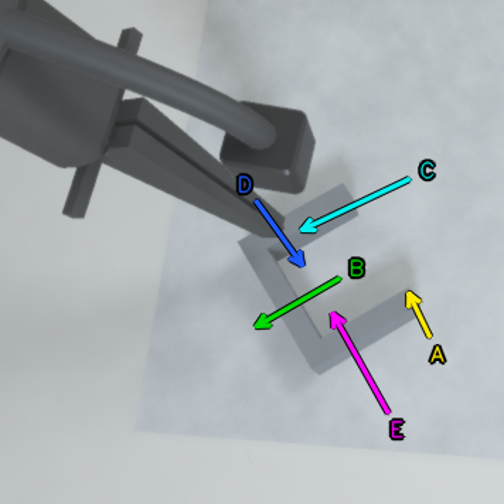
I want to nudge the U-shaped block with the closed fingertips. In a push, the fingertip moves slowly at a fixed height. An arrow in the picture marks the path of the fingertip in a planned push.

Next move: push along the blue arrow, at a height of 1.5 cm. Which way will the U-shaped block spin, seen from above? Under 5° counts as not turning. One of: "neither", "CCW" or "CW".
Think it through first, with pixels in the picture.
The push goes from [256, 201] to [301, 264].
In the picture, it goes mostly down.
The center of mass is at [318, 286].
The push's line passes through the center of mass.
Pushing down, through the center of mass, slides it with almost no turn.
Answer: neither
